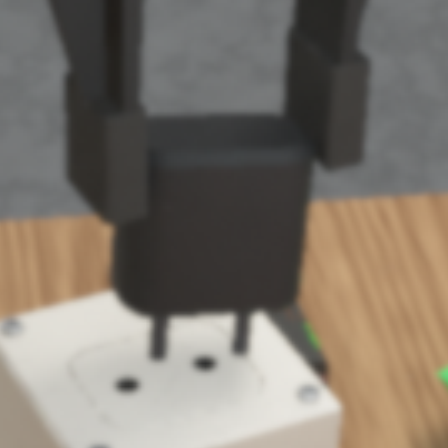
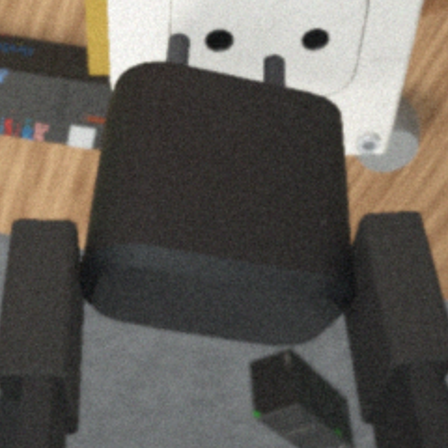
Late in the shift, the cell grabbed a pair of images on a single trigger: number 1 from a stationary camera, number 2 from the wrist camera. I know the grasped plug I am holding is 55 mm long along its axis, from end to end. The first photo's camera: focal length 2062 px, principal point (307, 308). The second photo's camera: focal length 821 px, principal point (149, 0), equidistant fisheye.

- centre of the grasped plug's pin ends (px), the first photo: (198, 355)
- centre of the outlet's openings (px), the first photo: (166, 374)
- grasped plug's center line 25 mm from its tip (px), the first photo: (207, 257)
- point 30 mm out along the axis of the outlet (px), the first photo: (169, 265)
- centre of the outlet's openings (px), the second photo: (267, 40)
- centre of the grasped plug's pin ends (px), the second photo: (227, 49)
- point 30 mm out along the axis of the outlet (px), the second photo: (288, 151)
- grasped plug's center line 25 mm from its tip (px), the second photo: (222, 153)
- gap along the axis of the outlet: 2.4 mm
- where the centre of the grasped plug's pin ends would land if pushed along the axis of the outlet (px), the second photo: (226, 42)
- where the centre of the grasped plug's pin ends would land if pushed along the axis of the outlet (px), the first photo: (198, 364)
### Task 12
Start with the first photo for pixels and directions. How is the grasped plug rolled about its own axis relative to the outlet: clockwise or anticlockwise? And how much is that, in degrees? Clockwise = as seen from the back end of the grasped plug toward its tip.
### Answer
13° clockwise
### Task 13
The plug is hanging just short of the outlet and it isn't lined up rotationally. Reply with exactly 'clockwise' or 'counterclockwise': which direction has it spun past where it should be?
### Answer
clockwise
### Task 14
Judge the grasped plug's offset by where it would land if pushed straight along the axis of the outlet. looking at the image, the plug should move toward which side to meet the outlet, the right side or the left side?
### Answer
the left side
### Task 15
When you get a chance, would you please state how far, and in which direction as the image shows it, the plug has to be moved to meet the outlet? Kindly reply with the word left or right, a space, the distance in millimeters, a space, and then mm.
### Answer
left 7.1 mm
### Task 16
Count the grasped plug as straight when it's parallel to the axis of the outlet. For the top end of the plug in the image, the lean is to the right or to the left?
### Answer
right
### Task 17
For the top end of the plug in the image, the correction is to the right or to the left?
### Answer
left
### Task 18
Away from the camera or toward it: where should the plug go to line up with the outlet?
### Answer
Toward it
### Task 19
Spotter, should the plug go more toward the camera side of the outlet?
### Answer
Yes
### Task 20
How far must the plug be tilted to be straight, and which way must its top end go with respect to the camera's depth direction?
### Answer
9 degrees, top end toward the camera
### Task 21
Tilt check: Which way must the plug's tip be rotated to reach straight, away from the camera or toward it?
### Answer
The tip must be rotated 9° away from the camera.
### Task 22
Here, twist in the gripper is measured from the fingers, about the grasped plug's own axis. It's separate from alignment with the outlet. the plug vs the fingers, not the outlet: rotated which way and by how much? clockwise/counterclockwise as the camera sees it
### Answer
clockwise, 13°
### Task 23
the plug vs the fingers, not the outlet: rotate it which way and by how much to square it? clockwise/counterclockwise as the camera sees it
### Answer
counterclockwise, 13°
